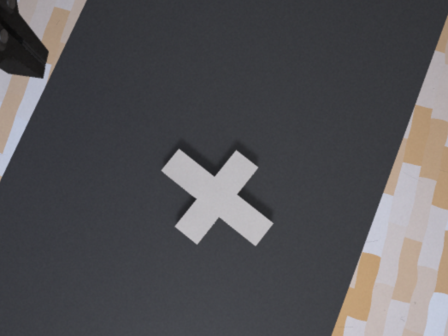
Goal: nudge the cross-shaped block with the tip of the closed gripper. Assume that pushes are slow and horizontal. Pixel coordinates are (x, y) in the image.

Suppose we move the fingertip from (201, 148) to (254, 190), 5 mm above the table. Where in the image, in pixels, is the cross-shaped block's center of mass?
(216, 197)

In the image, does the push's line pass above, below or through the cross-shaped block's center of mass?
Above it

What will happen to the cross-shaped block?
It slides, and turns clockwise by about 40° (seen from above).
